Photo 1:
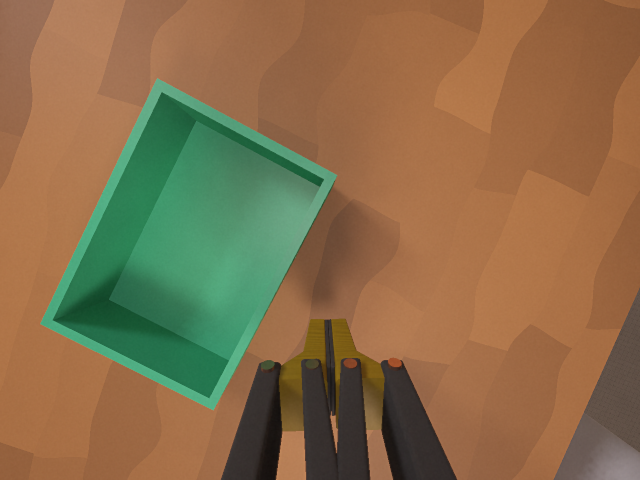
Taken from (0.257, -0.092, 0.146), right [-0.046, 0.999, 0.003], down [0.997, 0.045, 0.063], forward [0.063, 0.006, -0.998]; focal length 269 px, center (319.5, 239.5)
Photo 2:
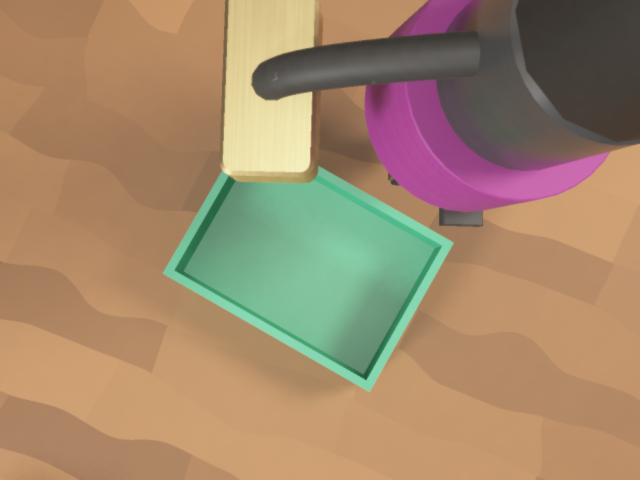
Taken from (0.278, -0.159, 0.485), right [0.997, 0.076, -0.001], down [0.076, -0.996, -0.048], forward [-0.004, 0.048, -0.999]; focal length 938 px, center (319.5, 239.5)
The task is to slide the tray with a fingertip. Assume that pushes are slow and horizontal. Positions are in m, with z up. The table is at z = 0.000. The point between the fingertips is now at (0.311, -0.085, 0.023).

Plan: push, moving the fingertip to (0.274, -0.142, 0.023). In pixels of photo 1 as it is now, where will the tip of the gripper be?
(209, 255)

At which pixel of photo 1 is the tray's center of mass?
(207, 246)

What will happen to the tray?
It slides along with almost no turn.

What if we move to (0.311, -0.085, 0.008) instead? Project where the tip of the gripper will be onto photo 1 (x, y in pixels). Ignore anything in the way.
(327, 327)

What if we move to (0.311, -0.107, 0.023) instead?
(281, 337)
